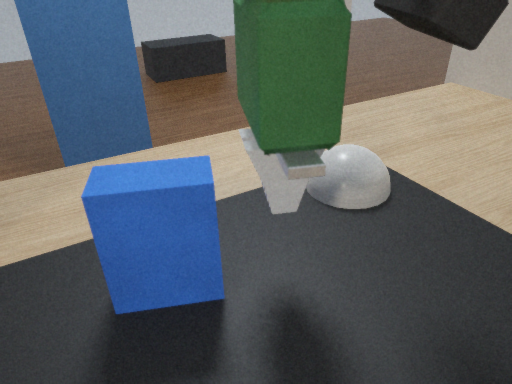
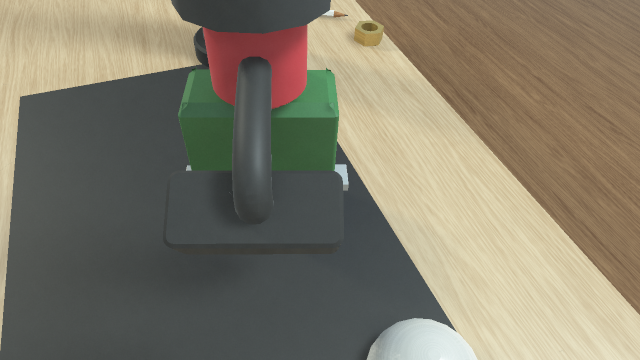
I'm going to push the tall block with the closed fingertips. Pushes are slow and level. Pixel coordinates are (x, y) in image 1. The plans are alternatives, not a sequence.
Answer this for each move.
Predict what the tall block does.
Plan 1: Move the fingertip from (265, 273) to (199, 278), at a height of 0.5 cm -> It slides along with almost no turn.
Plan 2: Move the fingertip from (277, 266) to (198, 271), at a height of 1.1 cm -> It slides along with almost no turn.
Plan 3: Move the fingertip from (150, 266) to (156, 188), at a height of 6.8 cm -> It starts to tip over.
